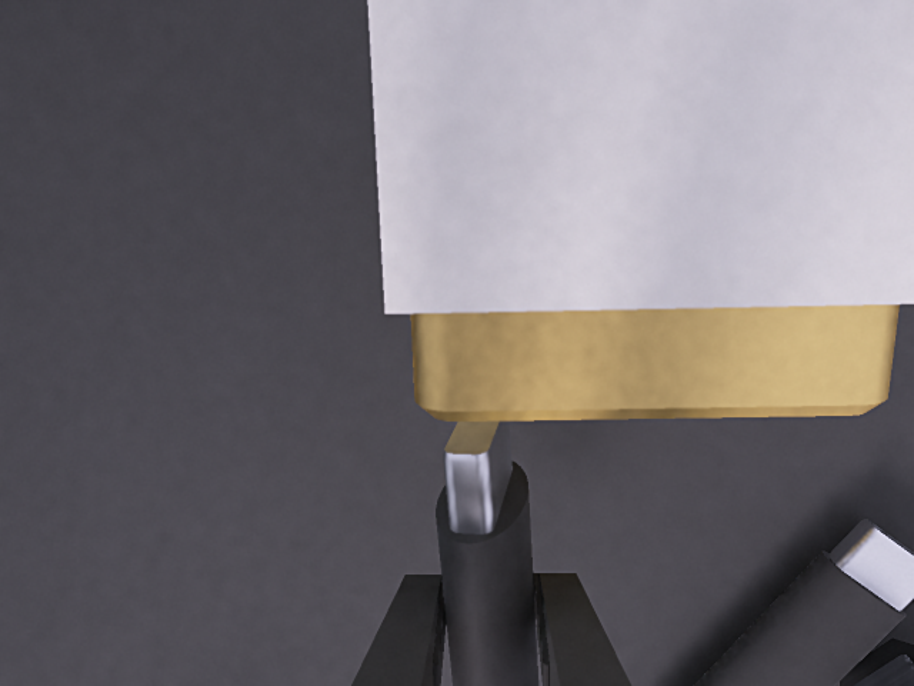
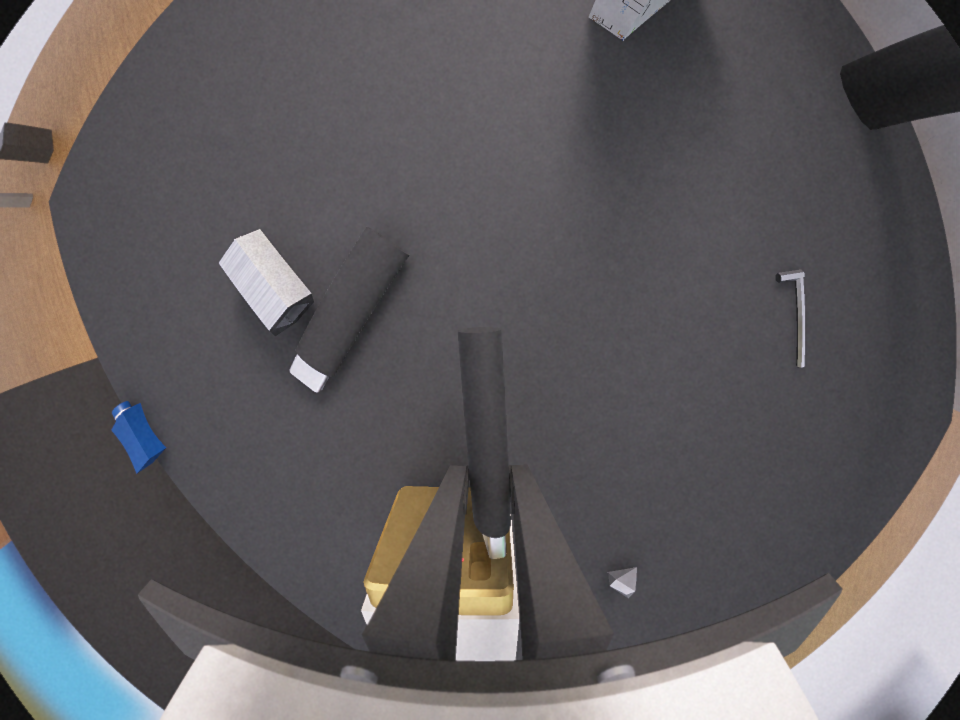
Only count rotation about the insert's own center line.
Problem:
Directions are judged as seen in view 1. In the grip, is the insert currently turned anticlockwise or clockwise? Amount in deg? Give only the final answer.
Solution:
Clockwise, 11 deg
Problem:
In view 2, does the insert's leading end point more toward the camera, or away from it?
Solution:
Away
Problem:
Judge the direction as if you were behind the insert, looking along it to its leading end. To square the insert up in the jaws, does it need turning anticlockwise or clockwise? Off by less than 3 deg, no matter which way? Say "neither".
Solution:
Clockwise
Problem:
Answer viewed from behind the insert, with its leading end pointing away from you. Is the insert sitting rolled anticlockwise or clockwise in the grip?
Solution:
Anticlockwise
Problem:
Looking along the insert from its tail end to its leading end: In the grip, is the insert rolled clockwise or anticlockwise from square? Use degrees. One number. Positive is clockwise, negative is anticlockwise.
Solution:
-11
